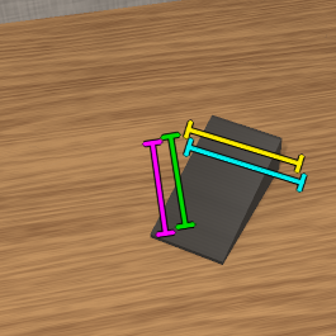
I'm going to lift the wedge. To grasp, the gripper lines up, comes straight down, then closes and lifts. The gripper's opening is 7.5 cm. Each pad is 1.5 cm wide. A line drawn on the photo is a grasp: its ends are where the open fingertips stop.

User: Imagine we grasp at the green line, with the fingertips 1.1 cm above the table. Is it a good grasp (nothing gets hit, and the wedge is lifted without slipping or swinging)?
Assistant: No
